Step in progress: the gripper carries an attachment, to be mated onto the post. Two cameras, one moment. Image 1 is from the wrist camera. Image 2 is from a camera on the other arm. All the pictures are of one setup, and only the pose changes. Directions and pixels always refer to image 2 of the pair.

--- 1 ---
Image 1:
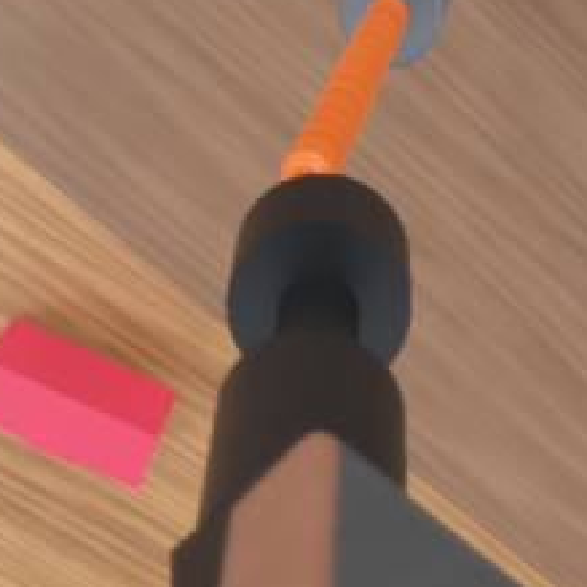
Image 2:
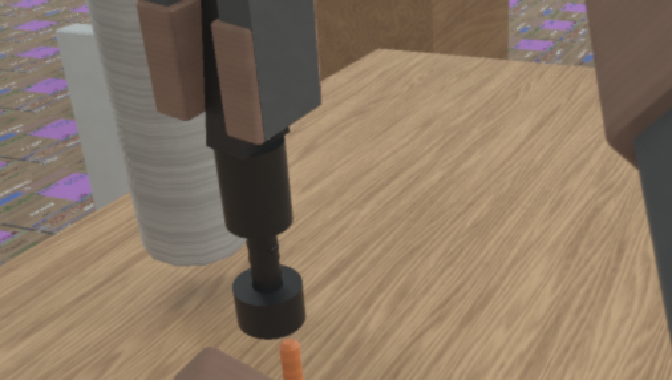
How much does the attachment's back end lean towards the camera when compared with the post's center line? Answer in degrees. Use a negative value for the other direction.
9

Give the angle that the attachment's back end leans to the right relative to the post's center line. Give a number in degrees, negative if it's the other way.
0

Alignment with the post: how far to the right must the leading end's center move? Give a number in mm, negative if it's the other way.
3.2

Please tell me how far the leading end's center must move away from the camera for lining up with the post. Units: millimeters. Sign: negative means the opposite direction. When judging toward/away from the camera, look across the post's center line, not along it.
3.4
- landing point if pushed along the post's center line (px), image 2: (276, 350)
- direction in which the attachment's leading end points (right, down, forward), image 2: [-0.03, 0.77, 0.63]

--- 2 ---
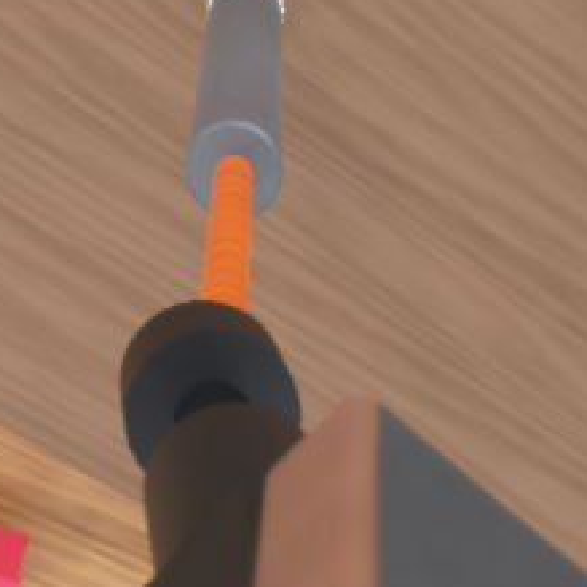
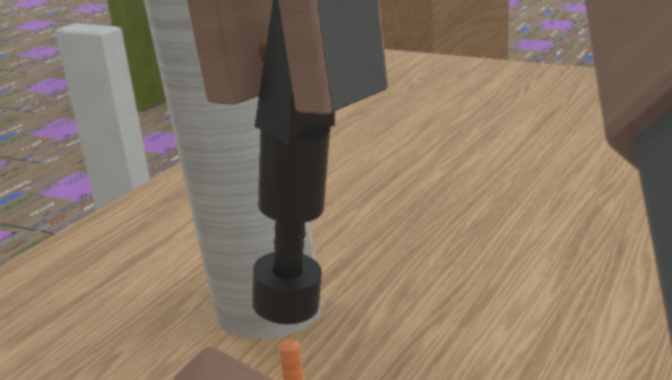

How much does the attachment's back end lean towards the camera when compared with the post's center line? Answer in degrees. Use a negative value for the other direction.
9

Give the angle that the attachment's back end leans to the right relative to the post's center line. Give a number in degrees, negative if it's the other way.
8

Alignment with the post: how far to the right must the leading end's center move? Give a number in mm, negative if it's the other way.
-0.4

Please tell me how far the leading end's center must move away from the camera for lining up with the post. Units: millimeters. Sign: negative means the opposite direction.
-1.4
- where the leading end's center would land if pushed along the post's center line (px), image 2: (289, 338)
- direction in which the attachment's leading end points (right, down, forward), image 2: [-0.16, 0.79, 0.60]
